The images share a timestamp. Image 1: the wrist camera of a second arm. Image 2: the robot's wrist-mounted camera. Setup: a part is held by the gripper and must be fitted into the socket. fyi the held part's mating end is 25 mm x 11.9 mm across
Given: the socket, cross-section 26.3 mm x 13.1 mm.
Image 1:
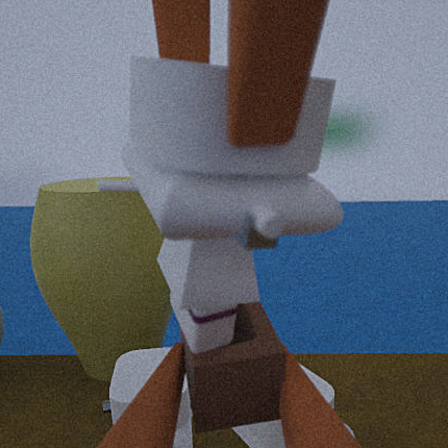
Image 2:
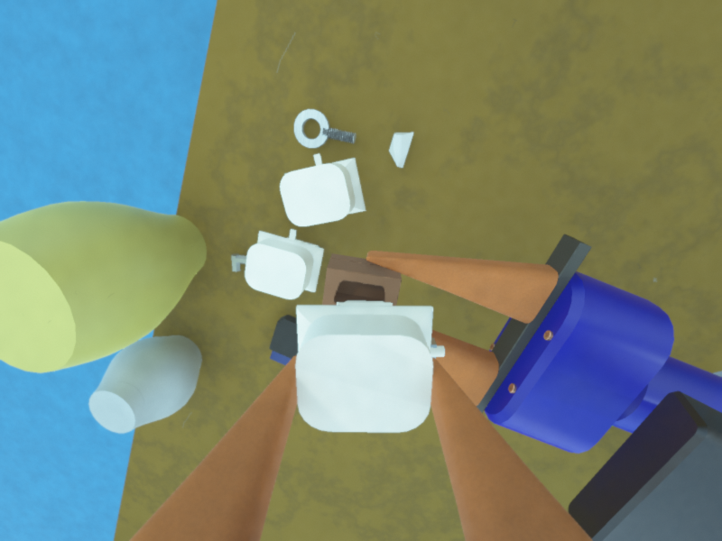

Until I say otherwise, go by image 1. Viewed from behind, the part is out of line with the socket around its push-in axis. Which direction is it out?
Counterclockwise
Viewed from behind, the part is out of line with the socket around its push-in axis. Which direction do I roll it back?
Clockwise
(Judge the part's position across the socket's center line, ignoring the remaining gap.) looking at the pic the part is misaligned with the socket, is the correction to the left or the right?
to the right
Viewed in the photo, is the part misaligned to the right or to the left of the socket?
Left
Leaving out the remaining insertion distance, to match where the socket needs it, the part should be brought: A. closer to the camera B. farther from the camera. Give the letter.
B
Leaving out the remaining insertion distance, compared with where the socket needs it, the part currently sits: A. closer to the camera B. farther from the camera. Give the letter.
A
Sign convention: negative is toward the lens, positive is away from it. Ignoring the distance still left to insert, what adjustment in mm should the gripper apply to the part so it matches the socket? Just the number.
4.5
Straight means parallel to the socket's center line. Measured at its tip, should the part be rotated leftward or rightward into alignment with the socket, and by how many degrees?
Rightward, 5.5°
